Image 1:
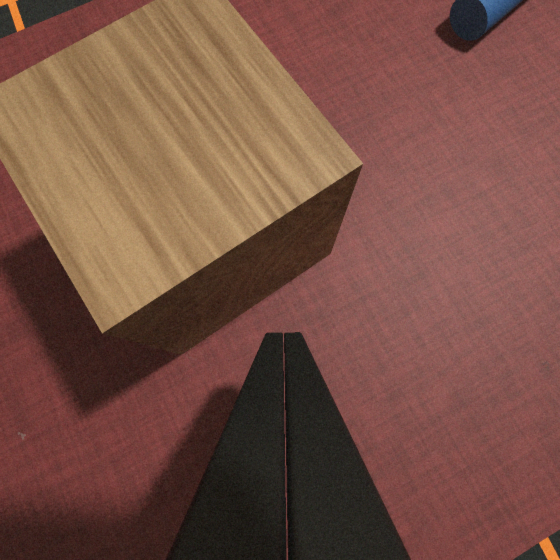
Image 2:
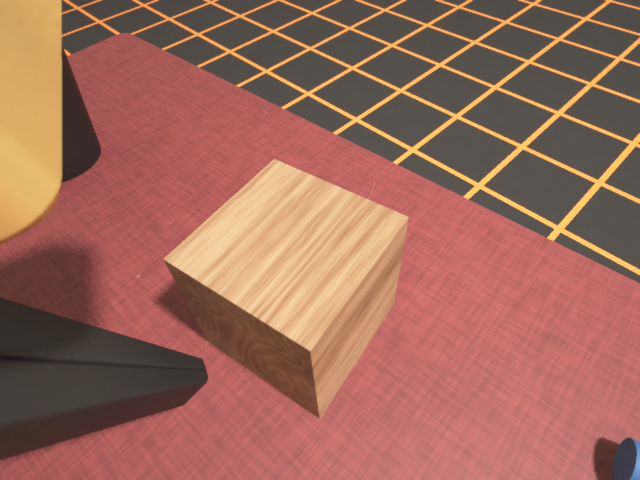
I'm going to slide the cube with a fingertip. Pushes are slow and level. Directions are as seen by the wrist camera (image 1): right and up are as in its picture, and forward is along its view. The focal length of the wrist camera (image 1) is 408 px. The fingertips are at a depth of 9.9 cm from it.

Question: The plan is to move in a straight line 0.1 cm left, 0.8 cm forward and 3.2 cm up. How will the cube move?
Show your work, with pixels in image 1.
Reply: The push goes from (283, 353) to (279, 224).
In image 1, it goes mostly up.
The center of mass is at (191, 195). Projected to the push's height, it's at (188, 189).
The push's line passes right of the center of mass.
Pushing up, right of the center of mass, turns it counterclockwise.
Answer: It slides, and turns counterclockwise by about 15° (seen from above).
